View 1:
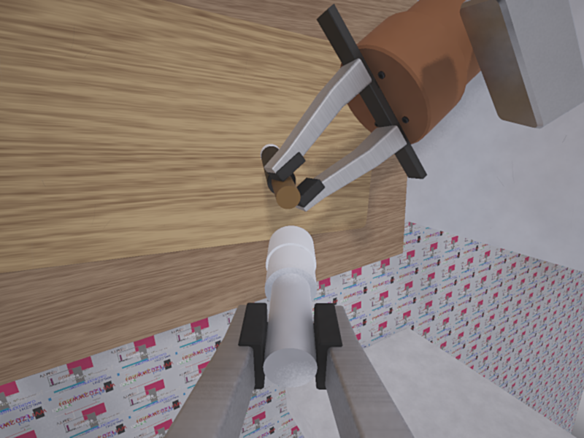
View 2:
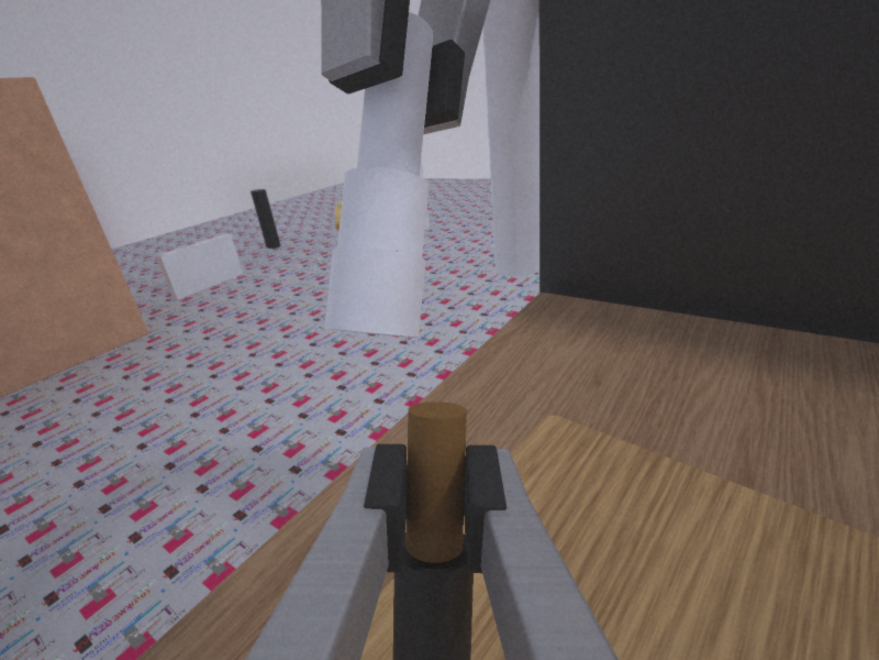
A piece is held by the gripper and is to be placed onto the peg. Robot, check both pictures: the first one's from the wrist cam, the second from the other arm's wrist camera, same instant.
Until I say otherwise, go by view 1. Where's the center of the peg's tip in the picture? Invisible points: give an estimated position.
[288, 197]
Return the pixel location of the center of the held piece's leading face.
[291, 245]
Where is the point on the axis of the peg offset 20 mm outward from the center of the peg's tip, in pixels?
[293, 209]
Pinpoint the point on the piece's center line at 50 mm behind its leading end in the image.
[290, 300]
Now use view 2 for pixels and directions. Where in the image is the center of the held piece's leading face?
[372, 333]
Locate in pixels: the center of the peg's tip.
[437, 409]
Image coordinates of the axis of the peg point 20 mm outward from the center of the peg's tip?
[439, 330]
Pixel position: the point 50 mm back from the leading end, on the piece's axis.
[390, 154]
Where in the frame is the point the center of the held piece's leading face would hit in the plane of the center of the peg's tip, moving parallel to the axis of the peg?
[371, 393]
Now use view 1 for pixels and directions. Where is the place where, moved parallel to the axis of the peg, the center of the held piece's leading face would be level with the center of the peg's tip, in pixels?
[287, 233]
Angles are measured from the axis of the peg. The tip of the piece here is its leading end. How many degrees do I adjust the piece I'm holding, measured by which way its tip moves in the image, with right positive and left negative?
-8°
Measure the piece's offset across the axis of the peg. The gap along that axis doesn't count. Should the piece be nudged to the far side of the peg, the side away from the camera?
No
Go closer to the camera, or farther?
Closer.
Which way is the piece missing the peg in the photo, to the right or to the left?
It's missing it to the left.
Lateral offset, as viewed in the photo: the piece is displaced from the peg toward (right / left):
Left
